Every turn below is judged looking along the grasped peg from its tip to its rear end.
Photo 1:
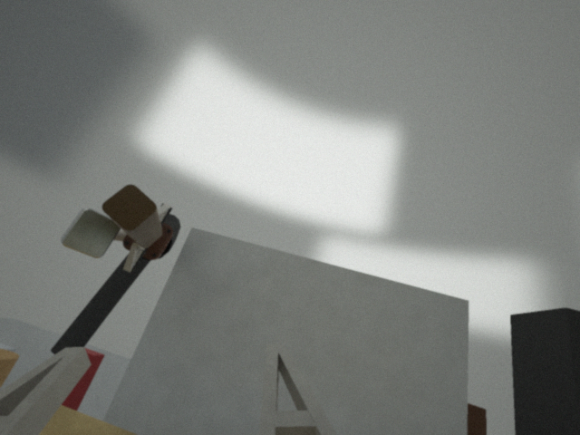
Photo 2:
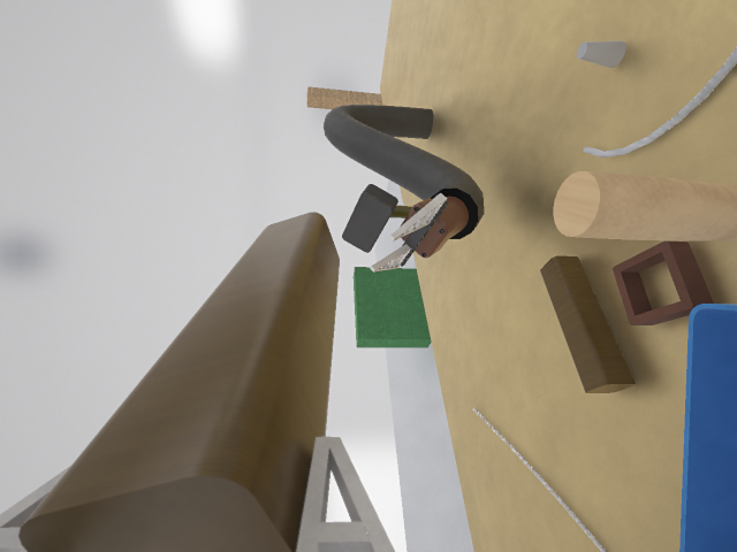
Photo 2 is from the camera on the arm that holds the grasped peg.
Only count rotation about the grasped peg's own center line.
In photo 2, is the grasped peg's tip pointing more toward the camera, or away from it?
away
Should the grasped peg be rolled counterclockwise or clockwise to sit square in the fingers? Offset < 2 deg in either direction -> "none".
counterclockwise
